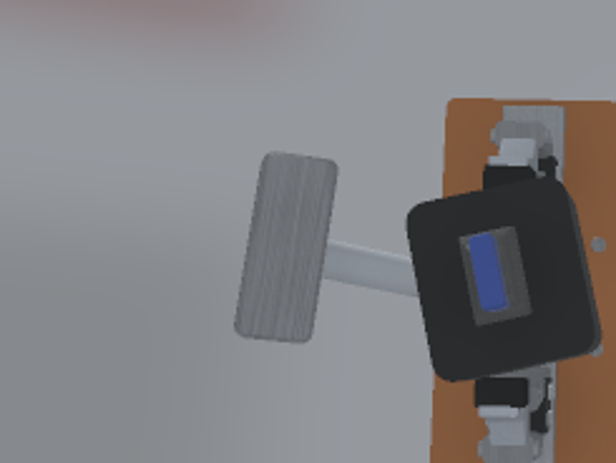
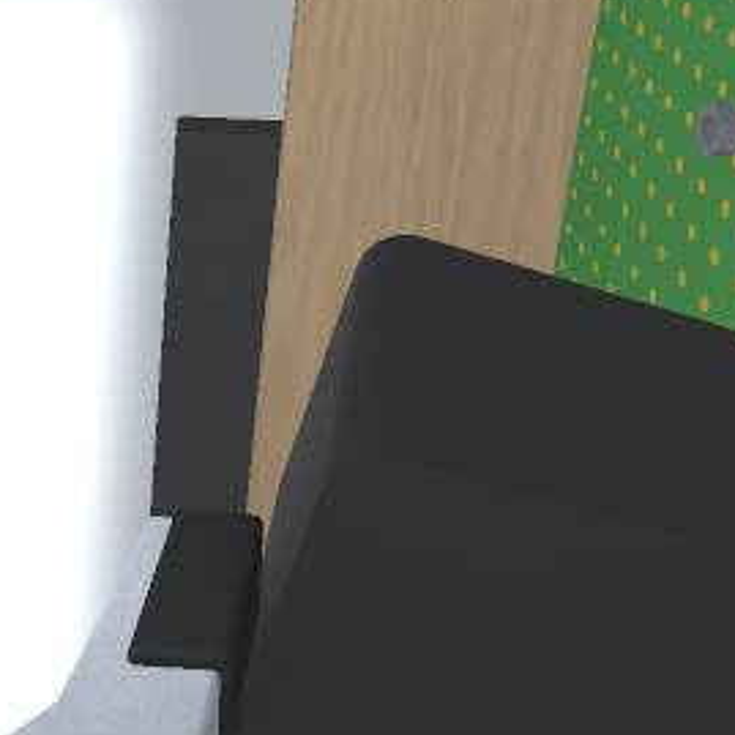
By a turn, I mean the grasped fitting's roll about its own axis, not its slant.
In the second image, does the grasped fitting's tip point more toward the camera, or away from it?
Away
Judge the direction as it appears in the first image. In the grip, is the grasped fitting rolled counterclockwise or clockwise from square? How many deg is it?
13° counterclockwise
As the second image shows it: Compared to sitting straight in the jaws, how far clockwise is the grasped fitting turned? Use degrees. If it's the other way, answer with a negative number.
+13
